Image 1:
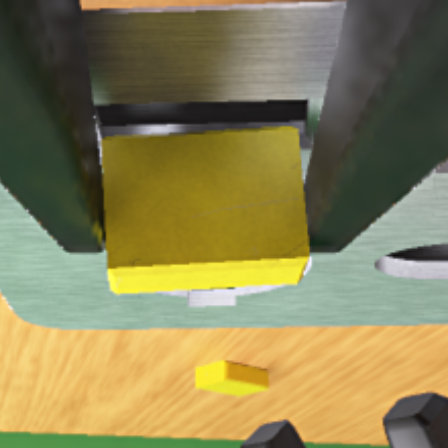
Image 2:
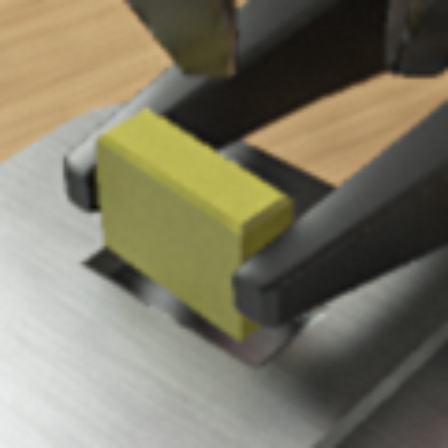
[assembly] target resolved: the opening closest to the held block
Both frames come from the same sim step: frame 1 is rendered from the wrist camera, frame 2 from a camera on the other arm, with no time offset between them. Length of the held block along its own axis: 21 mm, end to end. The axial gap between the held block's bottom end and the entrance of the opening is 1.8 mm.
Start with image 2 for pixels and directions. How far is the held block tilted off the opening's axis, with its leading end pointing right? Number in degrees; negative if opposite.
-2

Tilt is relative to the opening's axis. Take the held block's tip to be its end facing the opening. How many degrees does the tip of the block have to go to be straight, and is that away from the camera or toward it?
2°, toward the camera

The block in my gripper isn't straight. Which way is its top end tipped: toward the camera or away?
Toward the camera.

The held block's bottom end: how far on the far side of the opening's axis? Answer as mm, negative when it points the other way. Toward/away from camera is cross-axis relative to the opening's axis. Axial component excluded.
-0.4

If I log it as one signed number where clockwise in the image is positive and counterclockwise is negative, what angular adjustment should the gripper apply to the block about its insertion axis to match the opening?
-3°

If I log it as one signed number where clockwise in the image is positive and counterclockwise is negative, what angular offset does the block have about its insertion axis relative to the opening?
3°

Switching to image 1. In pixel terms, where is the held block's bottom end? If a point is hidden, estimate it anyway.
[198, 143]

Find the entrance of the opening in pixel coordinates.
[201, 128]

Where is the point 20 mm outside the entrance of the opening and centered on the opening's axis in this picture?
[202, 258]

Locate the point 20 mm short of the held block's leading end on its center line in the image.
[207, 272]

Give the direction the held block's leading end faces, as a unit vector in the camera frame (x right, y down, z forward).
[-0.06, -0.98, 0.21]

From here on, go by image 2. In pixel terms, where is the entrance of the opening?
[201, 285]

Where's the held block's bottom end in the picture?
[193, 279]

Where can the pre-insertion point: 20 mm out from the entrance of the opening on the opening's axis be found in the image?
[193, 174]

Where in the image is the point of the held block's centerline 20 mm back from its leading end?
[190, 170]

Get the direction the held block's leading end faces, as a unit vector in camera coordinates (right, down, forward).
[-0.02, 0.73, 0.68]

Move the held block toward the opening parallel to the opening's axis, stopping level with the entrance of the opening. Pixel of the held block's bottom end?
[194, 288]

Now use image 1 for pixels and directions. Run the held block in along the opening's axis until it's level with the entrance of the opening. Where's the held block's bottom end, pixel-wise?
[198, 131]

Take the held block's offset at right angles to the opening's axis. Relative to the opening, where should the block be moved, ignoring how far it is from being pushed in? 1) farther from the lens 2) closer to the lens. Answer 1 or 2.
2

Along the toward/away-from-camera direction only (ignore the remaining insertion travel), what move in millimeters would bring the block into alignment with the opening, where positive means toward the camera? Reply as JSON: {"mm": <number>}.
{"mm": 1.1}
